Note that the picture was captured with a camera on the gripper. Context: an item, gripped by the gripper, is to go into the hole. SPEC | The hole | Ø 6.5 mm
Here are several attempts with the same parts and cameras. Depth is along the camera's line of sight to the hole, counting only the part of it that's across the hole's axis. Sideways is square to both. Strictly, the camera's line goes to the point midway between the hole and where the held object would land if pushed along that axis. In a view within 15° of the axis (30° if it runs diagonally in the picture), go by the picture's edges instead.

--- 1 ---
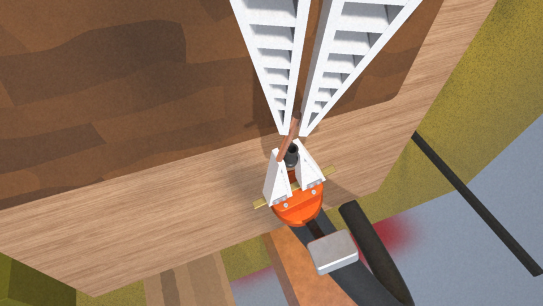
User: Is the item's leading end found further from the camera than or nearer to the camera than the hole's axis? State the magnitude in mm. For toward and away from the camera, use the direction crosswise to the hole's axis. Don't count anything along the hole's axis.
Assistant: nearer, 9.3 mm
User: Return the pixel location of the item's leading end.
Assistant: (279, 159)
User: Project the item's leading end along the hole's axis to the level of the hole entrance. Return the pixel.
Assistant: (279, 159)
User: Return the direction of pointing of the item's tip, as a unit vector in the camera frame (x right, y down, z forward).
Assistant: [-0.12, 0.36, 0.92]

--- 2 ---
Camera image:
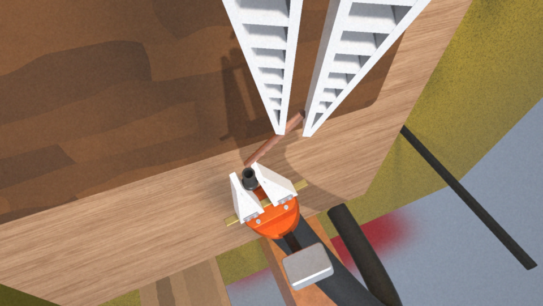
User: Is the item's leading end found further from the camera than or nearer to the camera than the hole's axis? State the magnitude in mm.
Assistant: further, 3.0 mm
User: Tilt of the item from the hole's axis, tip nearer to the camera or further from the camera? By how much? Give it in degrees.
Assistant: nearer, 2 deg
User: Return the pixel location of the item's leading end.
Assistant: (246, 164)
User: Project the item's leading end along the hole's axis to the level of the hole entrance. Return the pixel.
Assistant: (247, 169)
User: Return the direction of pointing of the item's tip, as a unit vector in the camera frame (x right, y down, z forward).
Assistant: [-0.51, 0.43, 0.75]

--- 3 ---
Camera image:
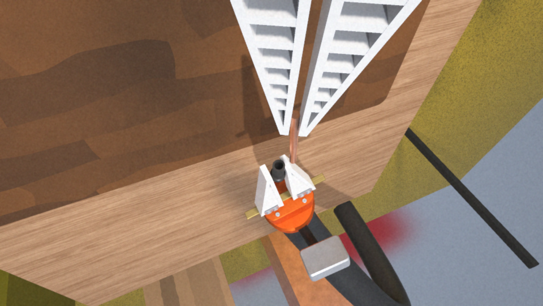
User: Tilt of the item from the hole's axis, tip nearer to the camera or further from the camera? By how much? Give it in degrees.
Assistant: 0 deg
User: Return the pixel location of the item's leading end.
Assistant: (292, 160)
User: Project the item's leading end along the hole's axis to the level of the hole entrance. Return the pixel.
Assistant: (291, 166)
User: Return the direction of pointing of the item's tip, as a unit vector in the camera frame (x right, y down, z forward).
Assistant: [0.05, 0.38, 0.92]

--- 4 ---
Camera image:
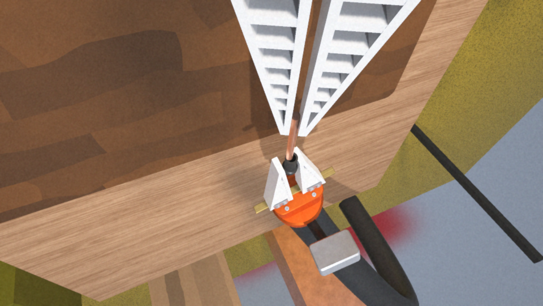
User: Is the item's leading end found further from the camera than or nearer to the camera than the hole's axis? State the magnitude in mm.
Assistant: nearer, 1.4 mm
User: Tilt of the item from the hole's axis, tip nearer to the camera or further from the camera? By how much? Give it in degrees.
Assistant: further, 2 deg
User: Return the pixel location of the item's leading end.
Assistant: (289, 156)
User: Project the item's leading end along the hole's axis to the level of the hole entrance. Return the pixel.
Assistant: (288, 159)
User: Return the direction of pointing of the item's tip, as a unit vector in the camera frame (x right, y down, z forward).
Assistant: [0.01, 0.33, 0.94]

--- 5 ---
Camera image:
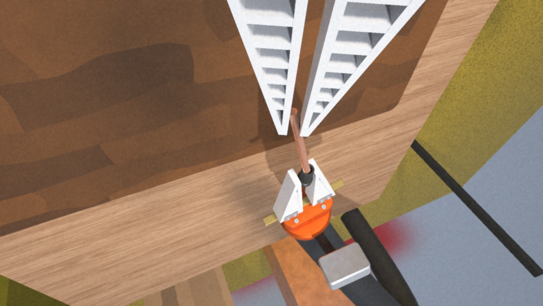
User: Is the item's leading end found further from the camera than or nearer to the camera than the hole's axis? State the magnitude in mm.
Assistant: nearer, 4.5 mm
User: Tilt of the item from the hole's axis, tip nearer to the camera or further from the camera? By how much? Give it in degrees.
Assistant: nearer, 2 deg
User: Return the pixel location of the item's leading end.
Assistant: (306, 170)
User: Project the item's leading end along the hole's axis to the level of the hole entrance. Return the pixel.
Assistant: (304, 174)
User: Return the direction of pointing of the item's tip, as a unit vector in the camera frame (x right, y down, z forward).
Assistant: [0.21, 0.50, 0.84]

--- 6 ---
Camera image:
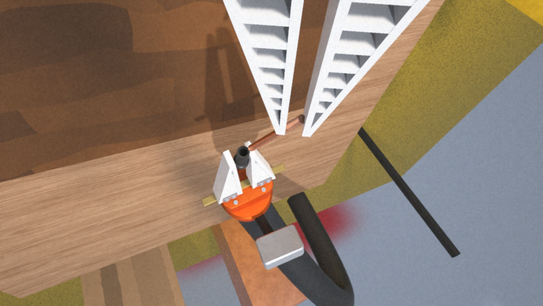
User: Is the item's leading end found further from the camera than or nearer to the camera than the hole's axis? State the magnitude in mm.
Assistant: further, 1.2 mm
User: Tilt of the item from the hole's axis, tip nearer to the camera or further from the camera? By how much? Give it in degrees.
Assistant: further, 1 deg
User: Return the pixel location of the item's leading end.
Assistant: (251, 148)
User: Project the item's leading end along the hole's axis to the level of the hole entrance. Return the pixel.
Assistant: (249, 152)
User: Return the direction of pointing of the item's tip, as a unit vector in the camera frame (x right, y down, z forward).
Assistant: [-0.46, 0.21, 0.86]

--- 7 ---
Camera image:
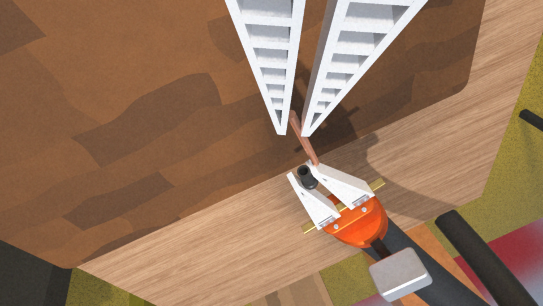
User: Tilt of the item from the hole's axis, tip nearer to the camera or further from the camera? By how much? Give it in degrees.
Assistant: 0 deg
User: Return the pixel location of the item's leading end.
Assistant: (315, 163)
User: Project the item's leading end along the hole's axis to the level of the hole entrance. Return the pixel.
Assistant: (316, 164)
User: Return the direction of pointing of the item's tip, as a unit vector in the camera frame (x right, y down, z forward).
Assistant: [0.32, 0.41, 0.85]

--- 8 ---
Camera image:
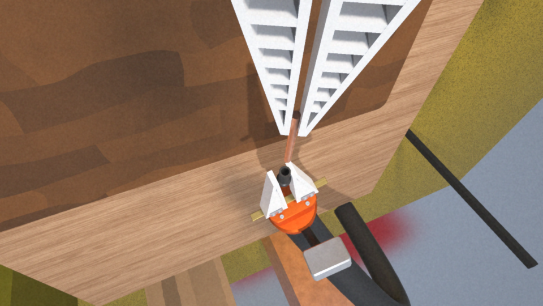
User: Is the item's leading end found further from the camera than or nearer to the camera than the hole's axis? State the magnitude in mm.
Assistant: 0.0 mm
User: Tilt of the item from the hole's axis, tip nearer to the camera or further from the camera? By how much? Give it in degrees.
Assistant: 0 deg
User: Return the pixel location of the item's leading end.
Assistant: (287, 159)
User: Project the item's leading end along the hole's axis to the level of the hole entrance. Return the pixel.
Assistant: (285, 171)
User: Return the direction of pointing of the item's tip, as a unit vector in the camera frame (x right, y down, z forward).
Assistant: [-0.02, 0.37, 0.93]
